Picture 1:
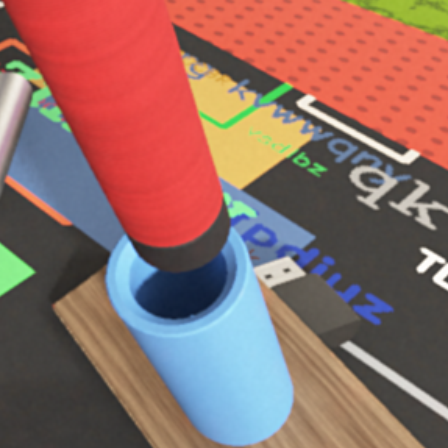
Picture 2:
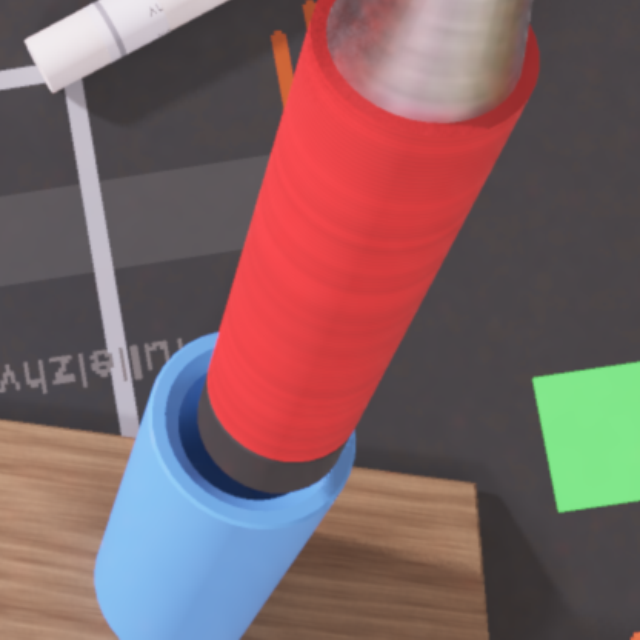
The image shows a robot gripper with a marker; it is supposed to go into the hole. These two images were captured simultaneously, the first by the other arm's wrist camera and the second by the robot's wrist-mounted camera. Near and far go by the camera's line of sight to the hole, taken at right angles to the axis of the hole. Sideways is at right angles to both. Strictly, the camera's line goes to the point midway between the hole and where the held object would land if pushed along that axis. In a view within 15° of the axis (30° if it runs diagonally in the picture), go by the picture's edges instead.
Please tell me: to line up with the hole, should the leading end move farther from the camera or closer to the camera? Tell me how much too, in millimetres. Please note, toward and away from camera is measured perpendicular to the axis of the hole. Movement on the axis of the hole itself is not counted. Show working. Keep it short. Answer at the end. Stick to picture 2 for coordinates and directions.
Picture 2: leading end at [269, 425], hole at [252, 424]
Picture 1: leading end at [180, 229], hole at [174, 269]
Let g be the gap along the axis, d the offset away from picture 2's camera, and s the offset to the right in picture 2
s ≈ 1.7 mm
In picture 2 it looks 0.9 mm out along the axis: 0.42 g + 0.91 d - 0.01 s = 0.9
In picture 1 it looks 3.7 mm across the axis (right is positive): -0.98 d + 0.19 s = 3.7
Solving: g = 9.6 mm, d = -3.4 mm
So: 3.4 mm farther
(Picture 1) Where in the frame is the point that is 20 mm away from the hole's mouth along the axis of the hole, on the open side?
[146, 212]
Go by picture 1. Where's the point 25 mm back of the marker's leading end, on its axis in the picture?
[146, 149]
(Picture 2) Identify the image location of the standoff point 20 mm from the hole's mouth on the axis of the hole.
[286, 353]
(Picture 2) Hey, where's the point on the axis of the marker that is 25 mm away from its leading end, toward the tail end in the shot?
[308, 327]
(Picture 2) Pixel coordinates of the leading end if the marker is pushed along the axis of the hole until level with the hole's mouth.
[253, 455]
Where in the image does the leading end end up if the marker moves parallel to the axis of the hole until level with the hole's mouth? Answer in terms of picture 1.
[192, 255]
